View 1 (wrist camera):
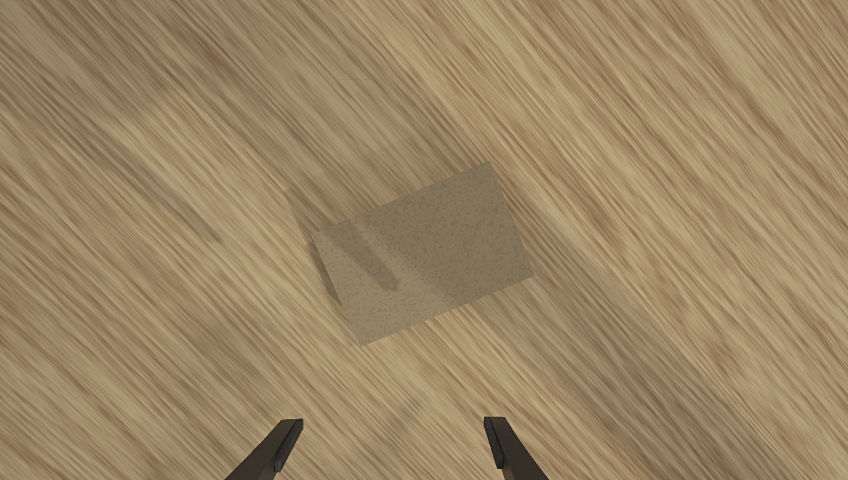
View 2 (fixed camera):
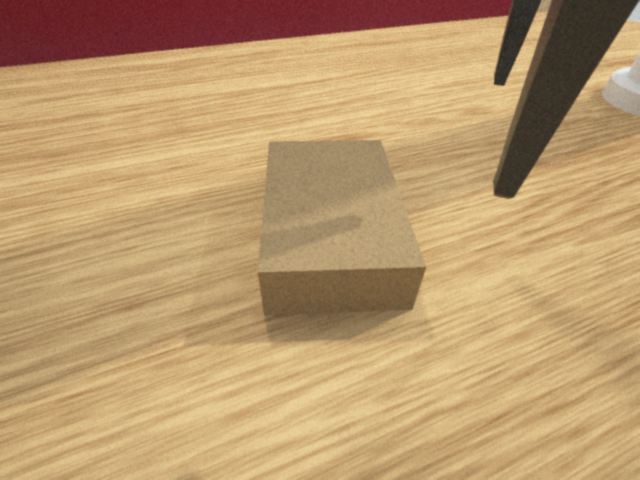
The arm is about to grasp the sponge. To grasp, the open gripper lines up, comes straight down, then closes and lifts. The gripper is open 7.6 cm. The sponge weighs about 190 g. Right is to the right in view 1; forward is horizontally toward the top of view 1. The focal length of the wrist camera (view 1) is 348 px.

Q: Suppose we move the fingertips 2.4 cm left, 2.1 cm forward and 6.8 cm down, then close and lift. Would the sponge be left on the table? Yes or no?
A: Yes

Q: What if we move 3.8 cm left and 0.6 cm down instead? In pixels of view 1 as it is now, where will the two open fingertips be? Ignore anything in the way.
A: [221, 415] and [395, 413]

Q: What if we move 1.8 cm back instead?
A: [304, 463] and [482, 461]
